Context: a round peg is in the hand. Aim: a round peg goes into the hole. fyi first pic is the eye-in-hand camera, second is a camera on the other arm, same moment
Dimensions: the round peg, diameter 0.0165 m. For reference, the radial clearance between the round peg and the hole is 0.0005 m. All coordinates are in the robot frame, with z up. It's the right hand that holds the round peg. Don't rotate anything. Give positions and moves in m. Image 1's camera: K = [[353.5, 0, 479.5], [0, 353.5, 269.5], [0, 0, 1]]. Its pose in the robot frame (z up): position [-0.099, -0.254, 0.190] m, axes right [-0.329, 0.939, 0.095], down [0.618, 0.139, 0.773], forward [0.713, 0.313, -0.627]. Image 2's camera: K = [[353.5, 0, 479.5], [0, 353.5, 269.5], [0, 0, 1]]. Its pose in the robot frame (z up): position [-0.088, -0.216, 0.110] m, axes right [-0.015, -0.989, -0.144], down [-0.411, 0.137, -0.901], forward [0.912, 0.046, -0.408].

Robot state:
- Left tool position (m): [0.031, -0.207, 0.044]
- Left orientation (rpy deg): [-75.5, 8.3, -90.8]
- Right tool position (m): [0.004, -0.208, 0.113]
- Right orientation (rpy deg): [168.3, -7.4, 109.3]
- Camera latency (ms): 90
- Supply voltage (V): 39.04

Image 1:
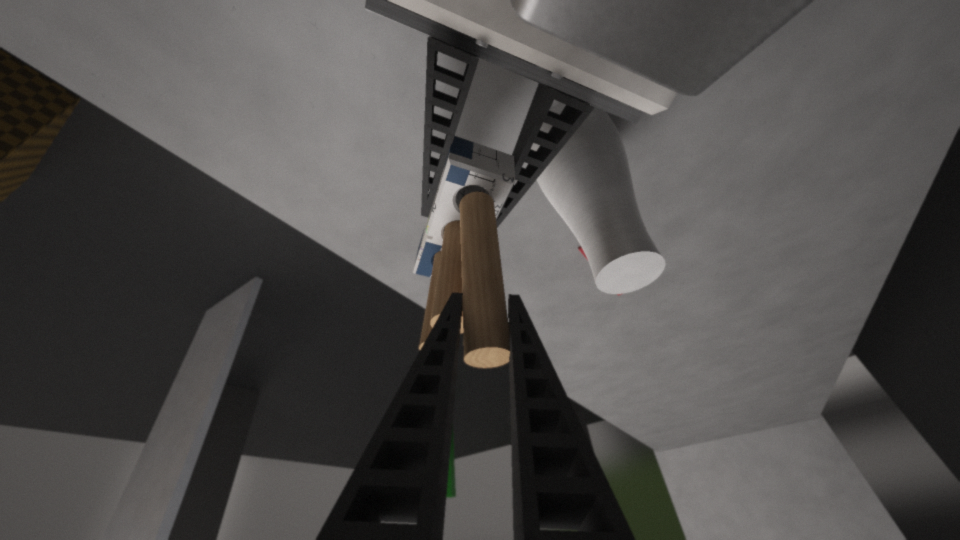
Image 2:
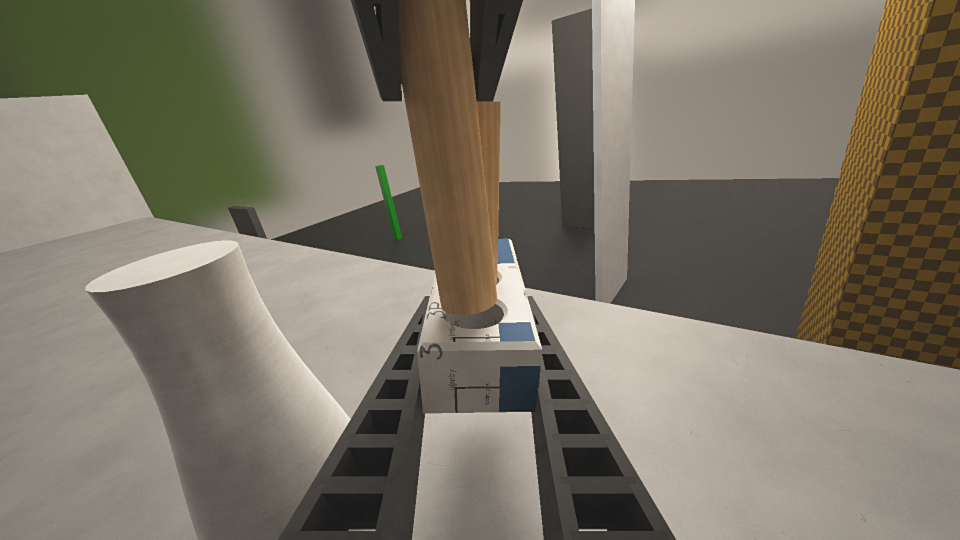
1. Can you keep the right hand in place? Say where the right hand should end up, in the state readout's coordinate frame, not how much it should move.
[0.004, -0.208, 0.113]
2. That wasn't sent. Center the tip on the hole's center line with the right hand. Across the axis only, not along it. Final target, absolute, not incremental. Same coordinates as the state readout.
[0.006, -0.210, 0.113]
